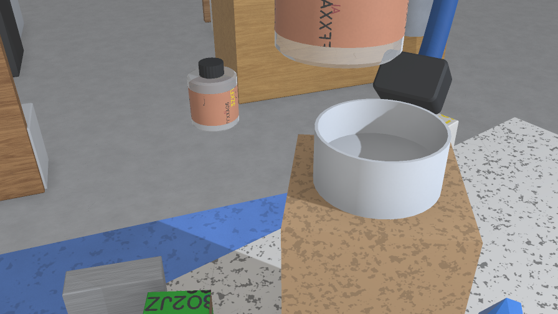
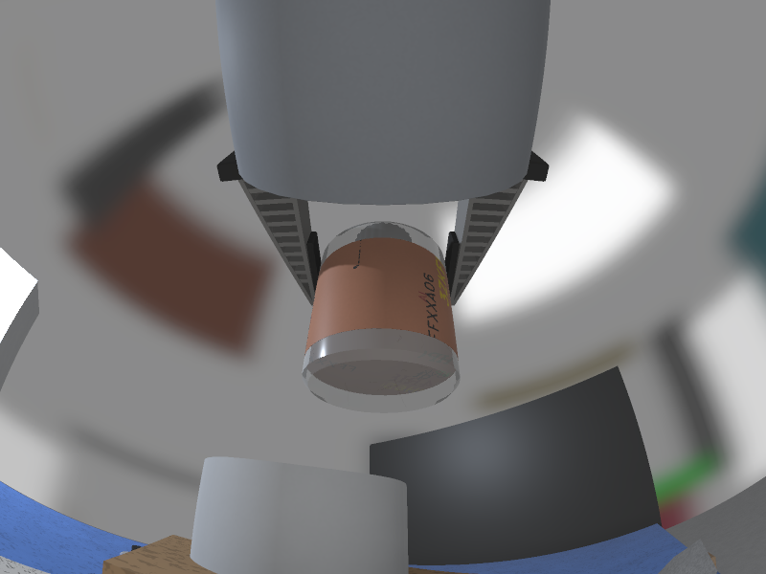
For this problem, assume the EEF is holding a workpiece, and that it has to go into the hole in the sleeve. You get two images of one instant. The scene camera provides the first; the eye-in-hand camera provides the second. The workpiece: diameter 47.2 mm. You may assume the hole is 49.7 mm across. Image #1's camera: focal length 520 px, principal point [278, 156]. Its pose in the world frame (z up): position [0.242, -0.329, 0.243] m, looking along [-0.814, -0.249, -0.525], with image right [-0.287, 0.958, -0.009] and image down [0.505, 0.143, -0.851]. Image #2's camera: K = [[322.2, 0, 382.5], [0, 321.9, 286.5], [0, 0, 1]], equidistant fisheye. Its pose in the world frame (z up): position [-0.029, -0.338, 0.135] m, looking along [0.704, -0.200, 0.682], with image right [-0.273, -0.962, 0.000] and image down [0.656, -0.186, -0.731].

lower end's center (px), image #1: [337, 49]
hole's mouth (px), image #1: [381, 127]
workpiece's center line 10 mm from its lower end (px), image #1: [339, 22]
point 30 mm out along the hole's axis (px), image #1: [389, 53]
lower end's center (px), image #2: [380, 391]
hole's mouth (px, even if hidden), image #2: [304, 482]
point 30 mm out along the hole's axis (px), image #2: [314, 382]
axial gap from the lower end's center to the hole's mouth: 29 mm
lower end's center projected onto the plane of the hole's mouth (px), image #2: [380, 487]
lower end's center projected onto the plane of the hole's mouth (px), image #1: [334, 117]
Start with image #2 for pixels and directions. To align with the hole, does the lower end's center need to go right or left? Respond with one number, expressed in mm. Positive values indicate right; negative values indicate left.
-20
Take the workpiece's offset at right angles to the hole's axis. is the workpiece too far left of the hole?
no
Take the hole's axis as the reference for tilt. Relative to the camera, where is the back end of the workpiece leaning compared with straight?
Toward the camera
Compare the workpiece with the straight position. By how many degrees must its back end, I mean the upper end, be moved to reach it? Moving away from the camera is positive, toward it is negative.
+3°
